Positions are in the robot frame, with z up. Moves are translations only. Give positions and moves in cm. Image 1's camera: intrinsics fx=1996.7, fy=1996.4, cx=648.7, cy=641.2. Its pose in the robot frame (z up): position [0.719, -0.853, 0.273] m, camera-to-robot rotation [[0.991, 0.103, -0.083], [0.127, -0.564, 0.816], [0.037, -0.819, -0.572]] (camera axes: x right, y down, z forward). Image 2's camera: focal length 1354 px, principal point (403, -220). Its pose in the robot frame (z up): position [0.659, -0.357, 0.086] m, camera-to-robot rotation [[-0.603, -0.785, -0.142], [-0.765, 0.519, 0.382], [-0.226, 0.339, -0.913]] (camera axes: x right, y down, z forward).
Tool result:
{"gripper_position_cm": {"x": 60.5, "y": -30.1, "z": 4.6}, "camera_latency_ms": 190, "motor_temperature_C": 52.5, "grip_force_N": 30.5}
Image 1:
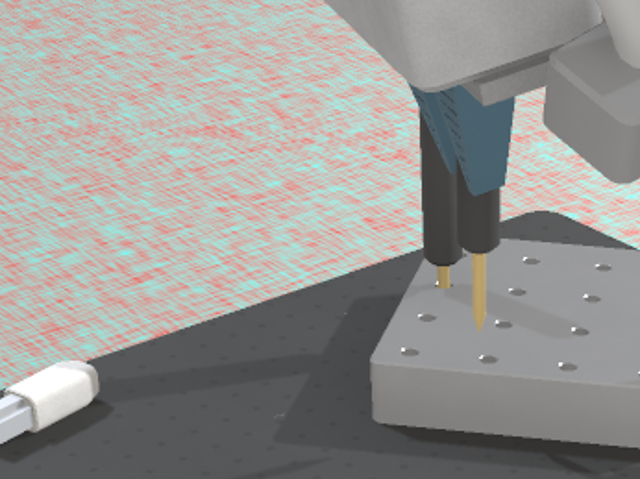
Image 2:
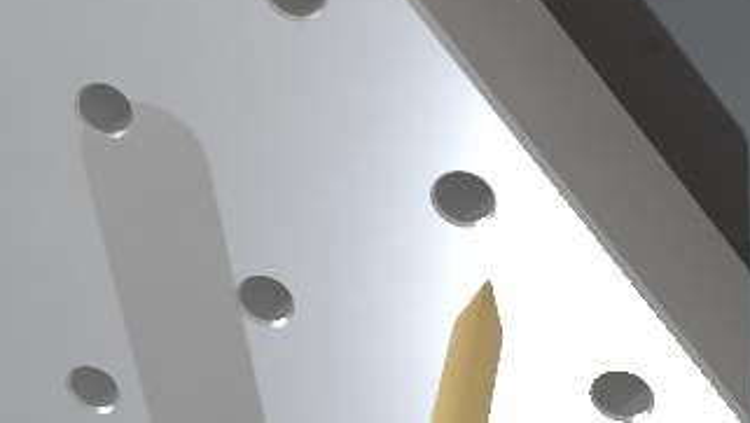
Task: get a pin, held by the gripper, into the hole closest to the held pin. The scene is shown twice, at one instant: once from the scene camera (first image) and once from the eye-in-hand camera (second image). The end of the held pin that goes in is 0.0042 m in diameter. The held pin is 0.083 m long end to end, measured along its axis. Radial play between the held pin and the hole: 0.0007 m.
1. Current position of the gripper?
{"x": 60.5, "y": -30.1, "z": 4.6}
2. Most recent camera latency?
190 ms
